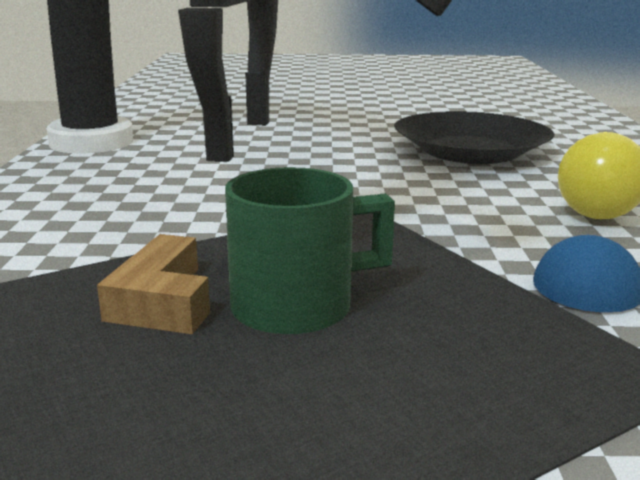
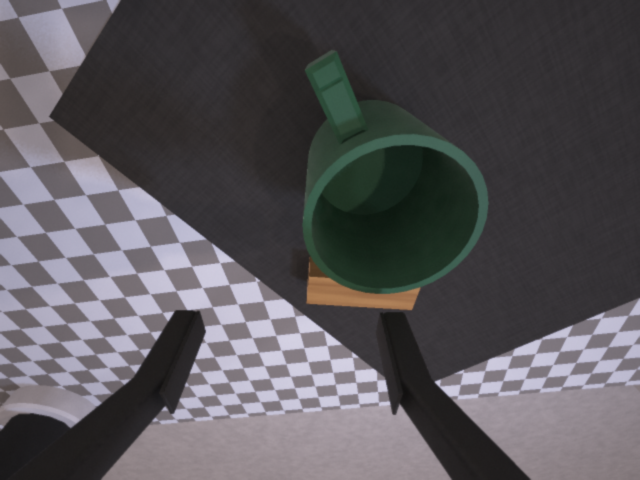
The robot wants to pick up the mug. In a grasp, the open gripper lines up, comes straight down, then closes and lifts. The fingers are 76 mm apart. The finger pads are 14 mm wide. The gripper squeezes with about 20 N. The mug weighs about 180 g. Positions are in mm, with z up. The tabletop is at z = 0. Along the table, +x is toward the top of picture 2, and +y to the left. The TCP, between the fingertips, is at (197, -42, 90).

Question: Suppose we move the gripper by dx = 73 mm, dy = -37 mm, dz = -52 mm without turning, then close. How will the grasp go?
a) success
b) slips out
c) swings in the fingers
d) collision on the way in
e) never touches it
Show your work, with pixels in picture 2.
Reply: Open fingertips: (288, 118) and (457, 122)
Their height above the table: 38 mm
Way in: clear.
The fingers overlap it by 38 mm from their tips.
Width at the pads: 52 mm
Once gripped, the pads press on it head-on.
Weight: about 180 g
Center of mass: (371, 175), 27 mm horizontally from the middle of where it's gripped
The pads can hold that.
Answer: a
